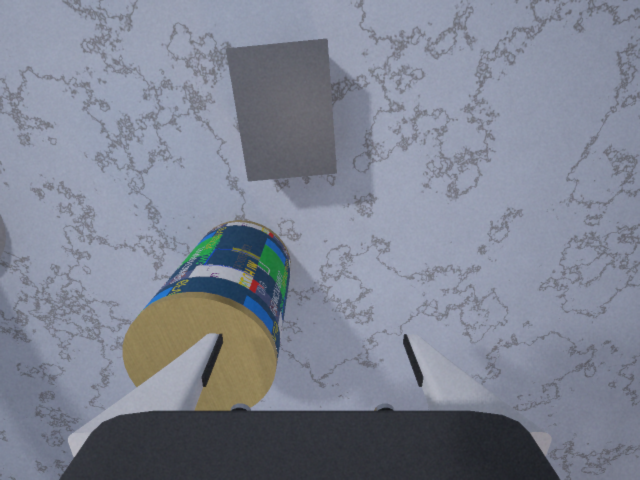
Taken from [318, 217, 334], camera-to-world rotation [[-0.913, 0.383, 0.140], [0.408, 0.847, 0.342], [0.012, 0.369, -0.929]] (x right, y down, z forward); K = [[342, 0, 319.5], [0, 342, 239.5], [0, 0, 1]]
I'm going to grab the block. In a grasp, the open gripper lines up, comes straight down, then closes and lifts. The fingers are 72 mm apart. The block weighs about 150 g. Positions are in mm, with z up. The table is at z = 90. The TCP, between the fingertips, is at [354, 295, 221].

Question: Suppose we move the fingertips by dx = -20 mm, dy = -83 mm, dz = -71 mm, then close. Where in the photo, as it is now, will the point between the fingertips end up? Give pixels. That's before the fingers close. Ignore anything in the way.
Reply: [281, 109]

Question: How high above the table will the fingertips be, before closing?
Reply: 60 mm

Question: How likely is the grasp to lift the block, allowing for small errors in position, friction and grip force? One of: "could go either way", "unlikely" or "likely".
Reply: unlikely

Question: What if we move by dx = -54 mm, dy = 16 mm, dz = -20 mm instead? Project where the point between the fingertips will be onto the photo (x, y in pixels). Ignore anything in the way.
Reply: [438, 294]

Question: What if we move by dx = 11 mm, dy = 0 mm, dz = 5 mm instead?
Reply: [288, 355]
